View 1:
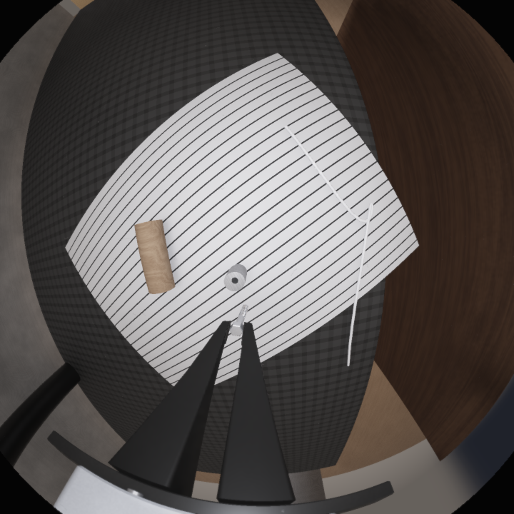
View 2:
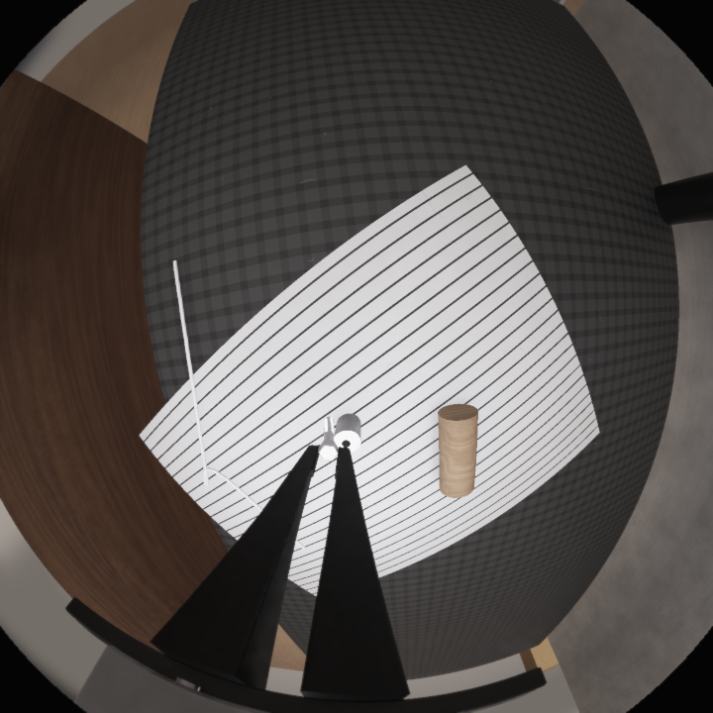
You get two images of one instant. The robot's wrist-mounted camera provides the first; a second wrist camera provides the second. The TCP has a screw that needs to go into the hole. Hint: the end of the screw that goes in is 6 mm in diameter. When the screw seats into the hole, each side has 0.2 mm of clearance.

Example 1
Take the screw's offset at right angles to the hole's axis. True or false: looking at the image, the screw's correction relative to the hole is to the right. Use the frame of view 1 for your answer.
False
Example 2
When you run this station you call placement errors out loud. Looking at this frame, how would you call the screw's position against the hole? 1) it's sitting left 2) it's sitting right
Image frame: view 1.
2
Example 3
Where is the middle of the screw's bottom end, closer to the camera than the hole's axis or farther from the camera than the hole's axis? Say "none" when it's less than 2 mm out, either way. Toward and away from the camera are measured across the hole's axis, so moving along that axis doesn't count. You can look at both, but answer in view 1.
farther
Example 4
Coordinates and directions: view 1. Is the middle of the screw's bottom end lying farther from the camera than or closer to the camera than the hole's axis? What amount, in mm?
19 mm farther
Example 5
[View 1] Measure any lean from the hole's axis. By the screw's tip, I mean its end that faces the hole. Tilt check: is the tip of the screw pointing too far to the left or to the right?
right
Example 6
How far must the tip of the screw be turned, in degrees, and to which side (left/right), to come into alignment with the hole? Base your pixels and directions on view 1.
5 degrees, left
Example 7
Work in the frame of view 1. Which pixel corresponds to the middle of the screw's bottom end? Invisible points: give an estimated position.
[245, 307]
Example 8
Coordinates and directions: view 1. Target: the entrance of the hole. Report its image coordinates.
[234, 280]
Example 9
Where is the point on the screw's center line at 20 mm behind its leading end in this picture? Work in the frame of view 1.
[241, 317]
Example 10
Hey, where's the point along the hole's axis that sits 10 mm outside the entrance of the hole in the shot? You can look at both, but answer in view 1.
[233, 284]
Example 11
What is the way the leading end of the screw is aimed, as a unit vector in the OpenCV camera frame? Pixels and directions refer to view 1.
[0.11, -0.19, 0.97]
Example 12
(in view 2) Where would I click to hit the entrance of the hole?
[346, 443]
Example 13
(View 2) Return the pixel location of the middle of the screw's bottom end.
[329, 420]
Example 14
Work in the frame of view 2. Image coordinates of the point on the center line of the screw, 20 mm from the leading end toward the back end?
[329, 434]
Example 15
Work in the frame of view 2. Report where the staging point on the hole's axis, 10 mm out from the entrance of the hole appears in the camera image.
[345, 450]
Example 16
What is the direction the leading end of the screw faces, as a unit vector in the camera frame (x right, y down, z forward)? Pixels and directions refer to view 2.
[-0.08, -0.20, 0.98]
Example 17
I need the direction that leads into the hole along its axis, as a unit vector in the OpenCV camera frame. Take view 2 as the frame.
[0.02, -0.20, 0.98]
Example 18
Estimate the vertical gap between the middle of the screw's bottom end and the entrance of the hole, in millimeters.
9
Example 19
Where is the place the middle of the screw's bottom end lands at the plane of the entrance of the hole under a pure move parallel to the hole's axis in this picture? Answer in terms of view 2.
[330, 414]
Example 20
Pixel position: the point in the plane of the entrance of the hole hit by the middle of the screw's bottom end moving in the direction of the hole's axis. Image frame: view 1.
[246, 303]
